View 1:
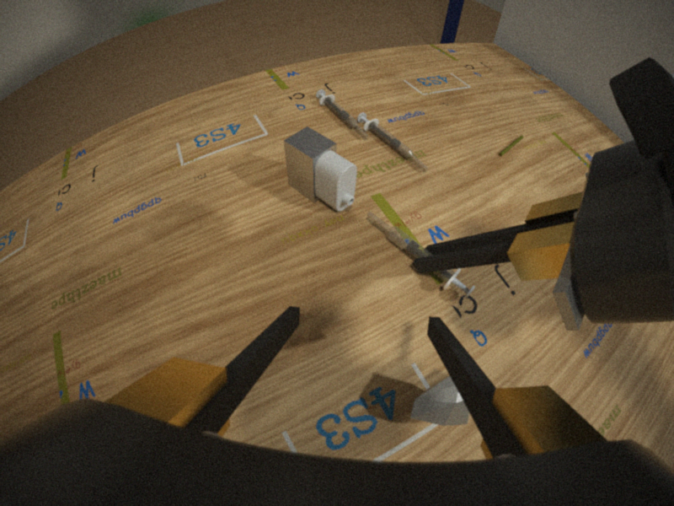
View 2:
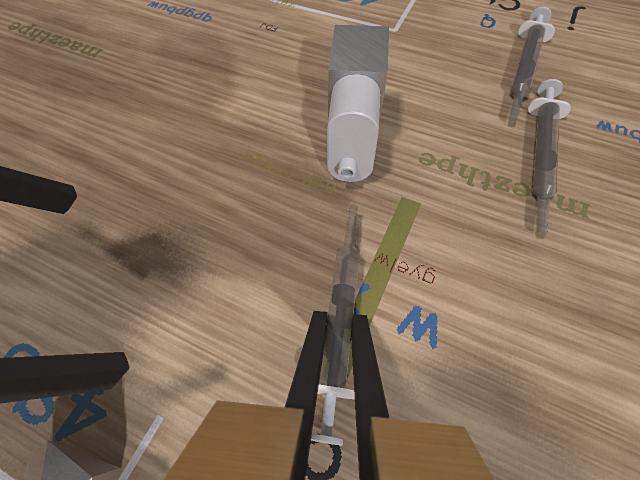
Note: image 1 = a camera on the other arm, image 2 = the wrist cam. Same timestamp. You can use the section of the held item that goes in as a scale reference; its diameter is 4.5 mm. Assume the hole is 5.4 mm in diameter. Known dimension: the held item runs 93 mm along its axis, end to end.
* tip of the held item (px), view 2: (353, 206)
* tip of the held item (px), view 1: (368, 213)
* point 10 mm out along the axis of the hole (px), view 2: (345, 191)
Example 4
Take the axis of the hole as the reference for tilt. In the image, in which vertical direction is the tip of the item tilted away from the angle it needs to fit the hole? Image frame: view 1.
Up
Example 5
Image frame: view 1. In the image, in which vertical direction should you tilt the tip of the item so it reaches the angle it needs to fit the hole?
Down
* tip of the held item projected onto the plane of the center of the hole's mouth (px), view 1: (354, 203)
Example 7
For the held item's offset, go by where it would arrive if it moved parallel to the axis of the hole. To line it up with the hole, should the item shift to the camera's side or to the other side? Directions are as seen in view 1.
the camera's side
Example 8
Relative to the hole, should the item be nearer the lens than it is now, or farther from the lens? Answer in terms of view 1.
Nearer
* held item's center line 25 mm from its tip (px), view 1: (394, 233)
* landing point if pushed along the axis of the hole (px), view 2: (355, 181)
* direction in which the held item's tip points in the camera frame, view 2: [0.16, -0.86, 0.49]
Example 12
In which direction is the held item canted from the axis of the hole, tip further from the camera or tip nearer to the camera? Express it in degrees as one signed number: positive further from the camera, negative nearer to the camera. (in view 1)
1
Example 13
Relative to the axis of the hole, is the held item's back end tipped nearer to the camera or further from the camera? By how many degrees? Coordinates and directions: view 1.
1° nearer
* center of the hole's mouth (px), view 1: (351, 201)
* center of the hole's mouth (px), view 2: (347, 173)
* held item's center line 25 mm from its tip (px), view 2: (347, 257)
